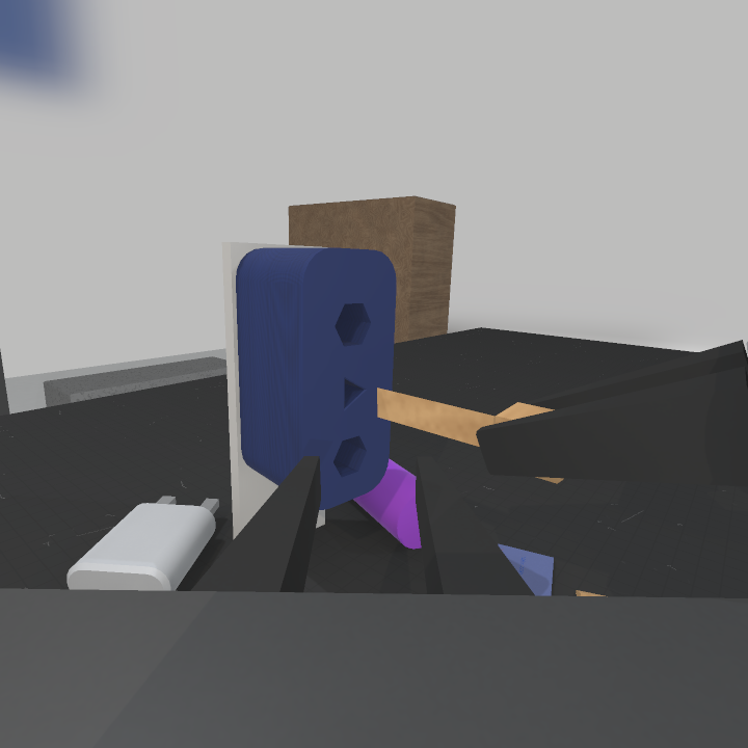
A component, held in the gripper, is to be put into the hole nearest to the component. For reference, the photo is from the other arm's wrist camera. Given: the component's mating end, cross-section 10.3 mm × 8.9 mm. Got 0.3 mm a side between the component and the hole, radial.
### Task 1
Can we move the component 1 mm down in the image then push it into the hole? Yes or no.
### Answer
No. Swing the component's rear end 3° down in the image and 6° towards the camera, pivoting on its tip. Twist it 4° clockwise, as seen from its rear end. Then make that move, and guide it straight in.
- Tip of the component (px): (382, 400)
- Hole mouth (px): (352, 392)
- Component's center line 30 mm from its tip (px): (462, 420)
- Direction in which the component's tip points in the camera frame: [-0.76, -0.17, 0.63]
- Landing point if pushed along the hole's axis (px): (351, 390)
